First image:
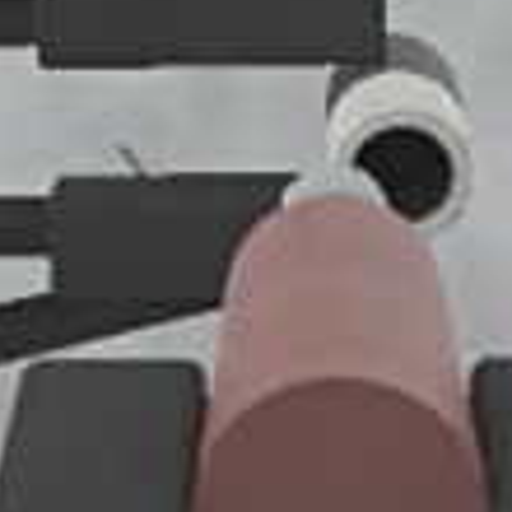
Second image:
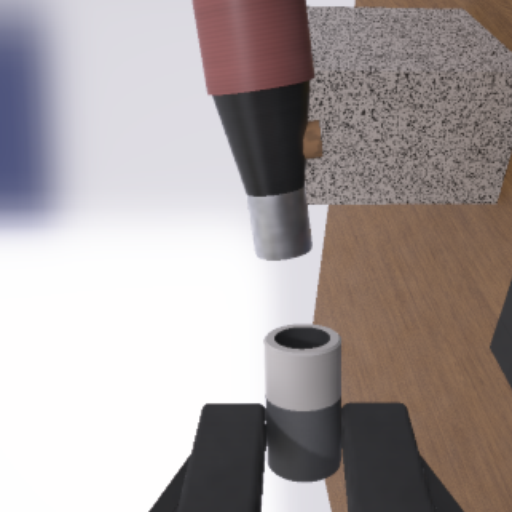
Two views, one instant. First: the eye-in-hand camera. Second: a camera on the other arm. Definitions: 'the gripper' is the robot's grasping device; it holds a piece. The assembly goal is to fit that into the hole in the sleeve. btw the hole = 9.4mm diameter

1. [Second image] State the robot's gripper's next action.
Swing the piece's tail end 6 degrees to the right, pivoting on its tip. Move the piece 2.6 mm to the right and 6.2 mm away from the viewer. Then guide it straight in.
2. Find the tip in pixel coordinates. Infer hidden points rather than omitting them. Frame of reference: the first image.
[333, 215]
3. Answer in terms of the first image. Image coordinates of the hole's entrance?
[401, 175]
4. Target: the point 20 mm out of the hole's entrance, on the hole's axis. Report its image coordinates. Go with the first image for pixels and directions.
[412, 258]
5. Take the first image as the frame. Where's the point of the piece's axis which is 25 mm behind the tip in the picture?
[335, 302]
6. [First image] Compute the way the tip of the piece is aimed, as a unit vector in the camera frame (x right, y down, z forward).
[0.08, -0.14, 0.99]
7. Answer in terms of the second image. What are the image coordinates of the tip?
[284, 251]
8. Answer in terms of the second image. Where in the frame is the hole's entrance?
[302, 337]
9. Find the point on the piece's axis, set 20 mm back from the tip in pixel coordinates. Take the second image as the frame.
[265, 118]
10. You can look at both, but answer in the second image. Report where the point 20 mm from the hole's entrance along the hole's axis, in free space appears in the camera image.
[300, 220]
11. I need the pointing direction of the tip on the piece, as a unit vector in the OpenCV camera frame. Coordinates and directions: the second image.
[0.15, 0.93, 0.32]
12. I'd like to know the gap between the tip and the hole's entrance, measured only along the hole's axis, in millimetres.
16.8
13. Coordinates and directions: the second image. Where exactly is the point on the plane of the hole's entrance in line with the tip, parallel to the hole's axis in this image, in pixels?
[286, 353]
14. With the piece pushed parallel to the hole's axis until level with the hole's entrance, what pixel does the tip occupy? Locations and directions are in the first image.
[331, 149]
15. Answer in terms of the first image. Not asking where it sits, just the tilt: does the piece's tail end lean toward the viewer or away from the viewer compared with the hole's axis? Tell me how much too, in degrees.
6 degrees toward
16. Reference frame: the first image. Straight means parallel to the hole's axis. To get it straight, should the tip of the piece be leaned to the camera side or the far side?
Lean it 6° to the camera side.
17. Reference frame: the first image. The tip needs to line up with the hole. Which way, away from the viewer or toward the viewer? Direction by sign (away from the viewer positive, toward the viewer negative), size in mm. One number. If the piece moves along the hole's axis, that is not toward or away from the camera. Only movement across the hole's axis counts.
2.9
